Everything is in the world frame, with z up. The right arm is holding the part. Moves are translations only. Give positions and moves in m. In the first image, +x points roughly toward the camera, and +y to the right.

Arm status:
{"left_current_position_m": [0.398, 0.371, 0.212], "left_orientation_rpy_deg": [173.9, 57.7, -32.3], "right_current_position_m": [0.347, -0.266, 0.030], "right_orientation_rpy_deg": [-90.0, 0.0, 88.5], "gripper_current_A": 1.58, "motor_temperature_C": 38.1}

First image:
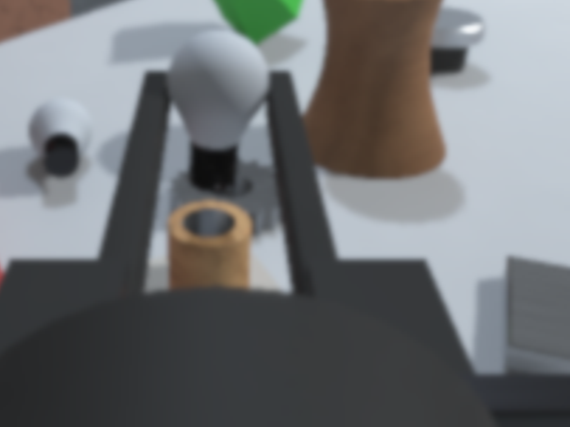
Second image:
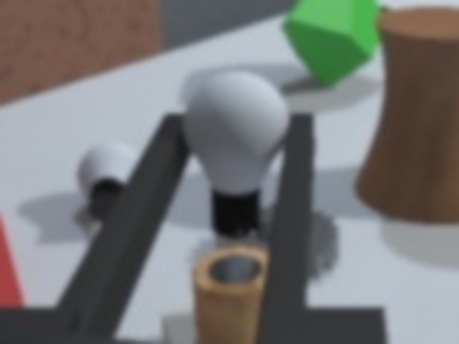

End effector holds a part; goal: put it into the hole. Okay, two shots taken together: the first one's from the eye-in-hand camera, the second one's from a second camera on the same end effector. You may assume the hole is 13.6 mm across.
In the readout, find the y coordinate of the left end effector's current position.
0.371 m
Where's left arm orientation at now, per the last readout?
[173.9, 57.7, -32.3]
